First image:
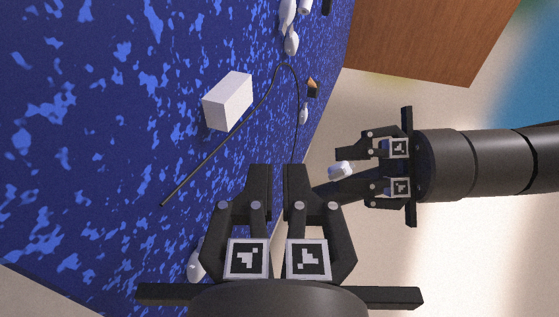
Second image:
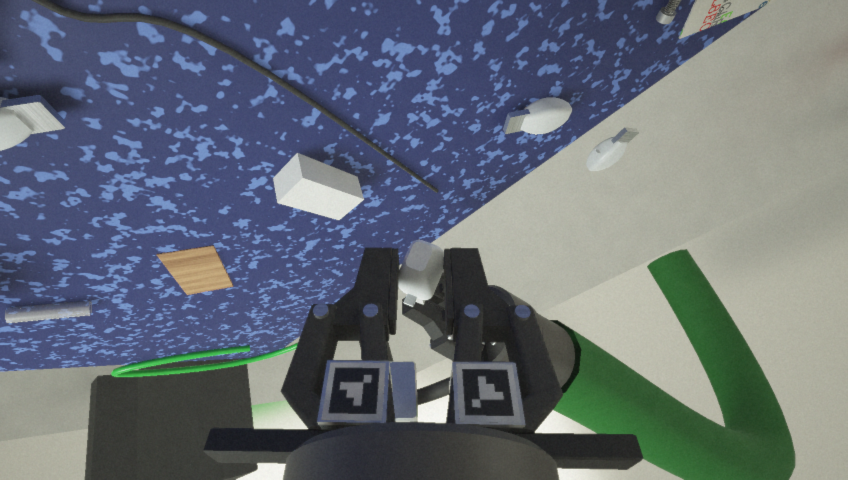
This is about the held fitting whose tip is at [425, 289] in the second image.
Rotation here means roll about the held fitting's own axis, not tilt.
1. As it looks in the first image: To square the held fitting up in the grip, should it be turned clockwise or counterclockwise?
Clockwise
